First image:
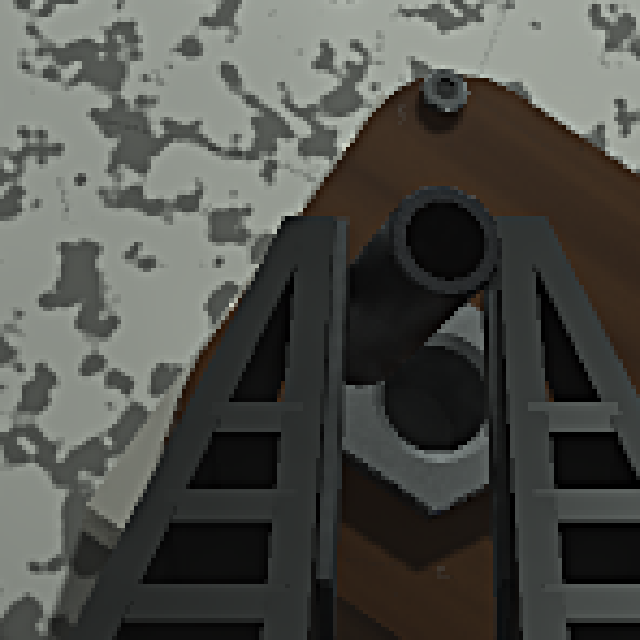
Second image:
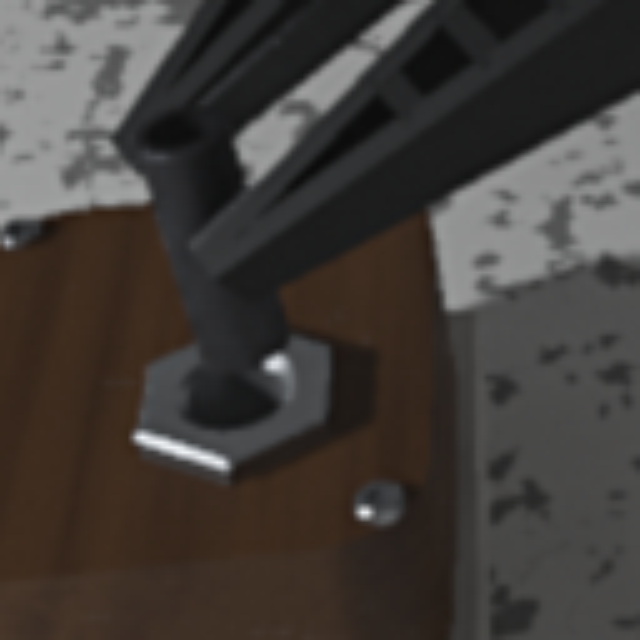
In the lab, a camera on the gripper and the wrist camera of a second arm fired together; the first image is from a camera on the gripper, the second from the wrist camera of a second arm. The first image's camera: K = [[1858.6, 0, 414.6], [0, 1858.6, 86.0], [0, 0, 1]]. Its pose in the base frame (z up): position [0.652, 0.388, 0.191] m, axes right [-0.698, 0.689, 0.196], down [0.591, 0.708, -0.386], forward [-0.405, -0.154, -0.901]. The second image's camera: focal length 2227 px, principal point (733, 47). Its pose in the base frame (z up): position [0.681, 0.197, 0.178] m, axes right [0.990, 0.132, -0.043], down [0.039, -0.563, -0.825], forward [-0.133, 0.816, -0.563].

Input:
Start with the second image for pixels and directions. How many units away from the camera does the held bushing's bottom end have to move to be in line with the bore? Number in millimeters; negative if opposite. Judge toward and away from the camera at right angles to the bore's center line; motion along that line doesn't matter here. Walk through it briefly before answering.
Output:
The second image: tip at (246, 343), bore at (235, 389)
The first image: tip at (357, 336), bore at (438, 396)
Let g be the gap along the axis, d the offset away from the second image's camera, and s the offset to the right in the second image
s ≈ 2.3 mm
In the second image it looks 4.6 mm out along the axis: 0.75 g + 0.66 d = 4.6
In the first image it looks -9.9 mm across the axis (right is positive): 0.93 d + 0.36 s = -9.9
Solving: g = 16.3 mm, d = -11.5 mm
=> 11.5

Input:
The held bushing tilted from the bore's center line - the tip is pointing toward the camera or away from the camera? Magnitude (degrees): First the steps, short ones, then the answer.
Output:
Tip at (246, 343)
20 mm back along its center line: (201, 196)
If it were straight, that would be at (214, 202)
The difference has a component of 9.4 px away from the camera
At about 5.56 px/mm, that's 9.4 / 5.56 = 1.7 mm
Its top leans asin(1.7 / 20) = 5° that way, so its tip points toward the camera
=> Toward, 5°

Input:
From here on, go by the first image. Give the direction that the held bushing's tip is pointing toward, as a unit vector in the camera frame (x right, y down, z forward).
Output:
[-0.29, 0.40, 0.87]

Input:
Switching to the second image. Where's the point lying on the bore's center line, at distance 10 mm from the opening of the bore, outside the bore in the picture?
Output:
(220, 325)

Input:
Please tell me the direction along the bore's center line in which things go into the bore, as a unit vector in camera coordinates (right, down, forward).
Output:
[0.04, 0.83, 0.56]

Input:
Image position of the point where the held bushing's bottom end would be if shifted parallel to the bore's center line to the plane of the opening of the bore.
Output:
(269, 448)

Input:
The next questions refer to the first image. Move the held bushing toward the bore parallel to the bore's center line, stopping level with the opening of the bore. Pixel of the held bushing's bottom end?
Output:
(332, 375)

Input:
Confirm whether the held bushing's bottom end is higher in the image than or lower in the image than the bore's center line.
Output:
Higher
